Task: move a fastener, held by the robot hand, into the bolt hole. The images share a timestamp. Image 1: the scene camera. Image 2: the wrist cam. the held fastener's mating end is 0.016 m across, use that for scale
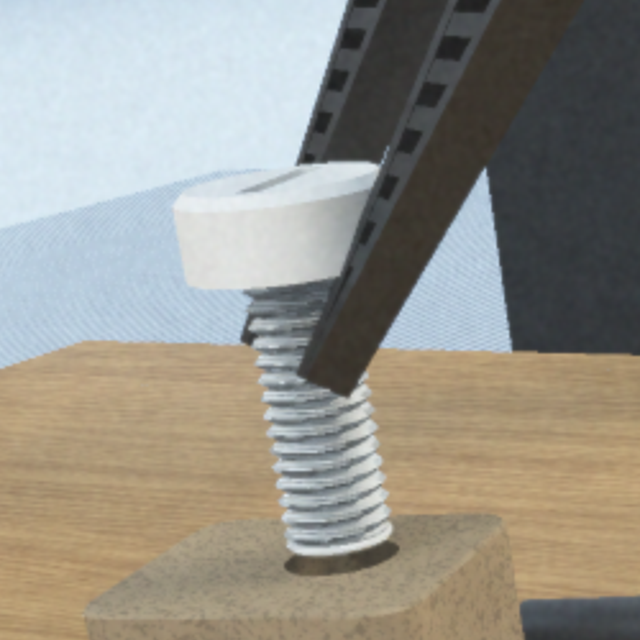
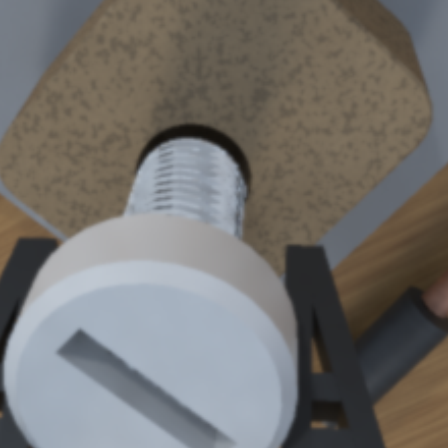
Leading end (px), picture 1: (340, 540)
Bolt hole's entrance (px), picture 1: (341, 557)
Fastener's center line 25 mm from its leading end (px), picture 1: (312, 374)
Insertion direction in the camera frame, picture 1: [0.12, 0.93, 0.34]
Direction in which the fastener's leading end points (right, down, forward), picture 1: [0.12, 0.93, 0.34]
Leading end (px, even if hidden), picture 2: (190, 187)
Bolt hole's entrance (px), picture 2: (193, 179)
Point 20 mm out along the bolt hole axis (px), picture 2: (180, 240)
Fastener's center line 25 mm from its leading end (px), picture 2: (174, 270)
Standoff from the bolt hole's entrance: 2.5 mm
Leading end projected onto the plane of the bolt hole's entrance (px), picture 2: (192, 180)
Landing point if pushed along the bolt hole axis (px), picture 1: (343, 556)
